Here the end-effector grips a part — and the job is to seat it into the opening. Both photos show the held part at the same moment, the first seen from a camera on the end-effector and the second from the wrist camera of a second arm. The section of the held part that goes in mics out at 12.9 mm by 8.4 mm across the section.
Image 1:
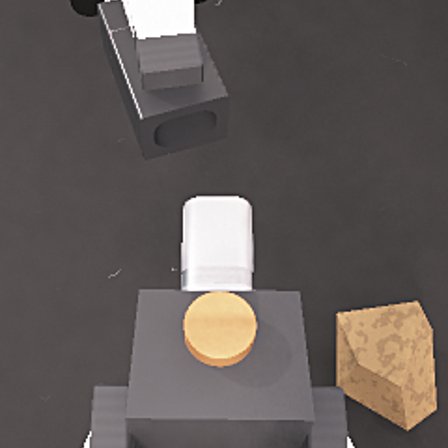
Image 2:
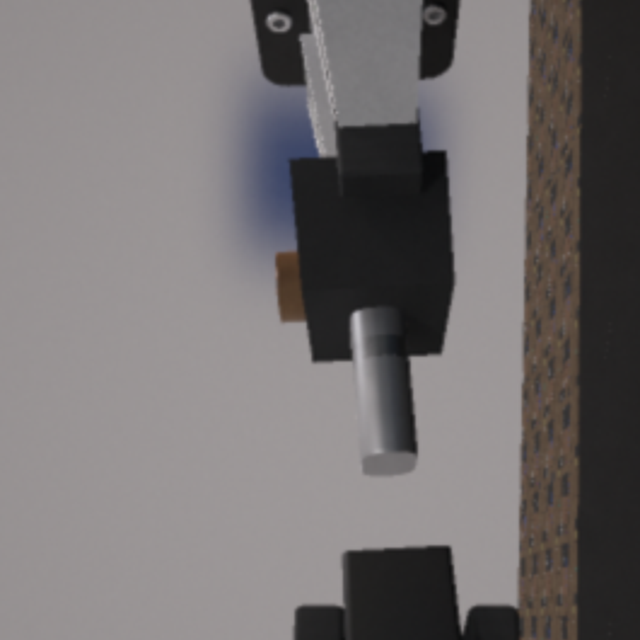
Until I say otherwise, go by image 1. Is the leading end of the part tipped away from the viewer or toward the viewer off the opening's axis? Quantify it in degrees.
5 degrees away
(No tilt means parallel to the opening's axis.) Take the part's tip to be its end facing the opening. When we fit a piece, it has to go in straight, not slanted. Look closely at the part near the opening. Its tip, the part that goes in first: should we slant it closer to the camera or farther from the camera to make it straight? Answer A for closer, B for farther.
A
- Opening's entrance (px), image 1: (185, 129)
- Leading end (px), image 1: (217, 208)
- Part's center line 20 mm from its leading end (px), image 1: (217, 304)
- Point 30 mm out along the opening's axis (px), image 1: (236, 254)
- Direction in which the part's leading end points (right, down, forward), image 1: [0.02, -0.88, 0.47]
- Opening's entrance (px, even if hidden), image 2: (396, 583)
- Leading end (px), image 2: (389, 464)
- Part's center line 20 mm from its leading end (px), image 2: (379, 339)
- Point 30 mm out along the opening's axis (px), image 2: (383, 408)
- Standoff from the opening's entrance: 19 mm
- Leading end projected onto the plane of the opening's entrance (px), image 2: (398, 582)
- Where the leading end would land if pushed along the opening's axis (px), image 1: (185, 129)
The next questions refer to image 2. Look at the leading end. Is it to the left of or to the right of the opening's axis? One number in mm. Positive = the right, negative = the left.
0
